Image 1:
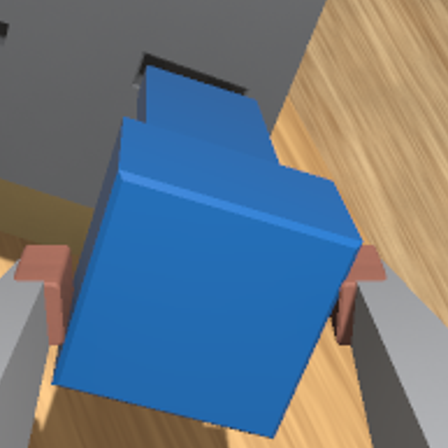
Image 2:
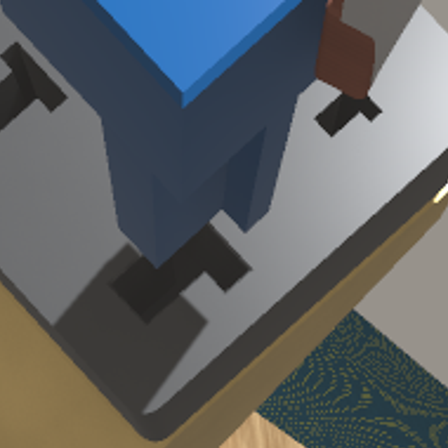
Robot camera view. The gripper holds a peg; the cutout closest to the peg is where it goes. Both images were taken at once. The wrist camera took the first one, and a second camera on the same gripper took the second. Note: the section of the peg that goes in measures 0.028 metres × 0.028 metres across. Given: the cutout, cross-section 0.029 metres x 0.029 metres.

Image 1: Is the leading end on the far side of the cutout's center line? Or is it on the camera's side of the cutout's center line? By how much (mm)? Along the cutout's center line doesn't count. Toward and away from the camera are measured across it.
camera's side, 5.2 mm

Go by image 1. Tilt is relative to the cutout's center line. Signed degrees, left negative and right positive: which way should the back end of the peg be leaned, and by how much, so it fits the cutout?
-3°

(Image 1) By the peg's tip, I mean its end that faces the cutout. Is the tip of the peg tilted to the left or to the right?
The tip is tilted to the left.

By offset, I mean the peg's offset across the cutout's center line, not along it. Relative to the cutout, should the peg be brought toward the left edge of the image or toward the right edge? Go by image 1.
It should be brought toward the left edge.

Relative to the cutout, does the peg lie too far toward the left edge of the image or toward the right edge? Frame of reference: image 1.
It lies too far toward the right edge.
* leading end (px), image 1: (184, 135)
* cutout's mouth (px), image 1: (178, 121)
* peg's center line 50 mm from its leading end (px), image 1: (192, 217)
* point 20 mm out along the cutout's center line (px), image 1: (176, 147)
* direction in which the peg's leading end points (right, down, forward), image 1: [-0.05, -0.45, 0.89]
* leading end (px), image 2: (182, 207)
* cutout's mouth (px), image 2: (169, 265)
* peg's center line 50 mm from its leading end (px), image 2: (185, 75)
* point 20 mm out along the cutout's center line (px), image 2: (165, 232)
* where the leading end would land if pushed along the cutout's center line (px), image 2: (186, 252)
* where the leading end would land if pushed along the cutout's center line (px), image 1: (185, 104)

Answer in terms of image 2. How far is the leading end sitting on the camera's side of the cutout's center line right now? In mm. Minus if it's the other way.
-2.9

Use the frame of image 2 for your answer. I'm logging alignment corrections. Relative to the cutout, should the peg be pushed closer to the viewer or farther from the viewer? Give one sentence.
It should be pushed closer to the viewer.
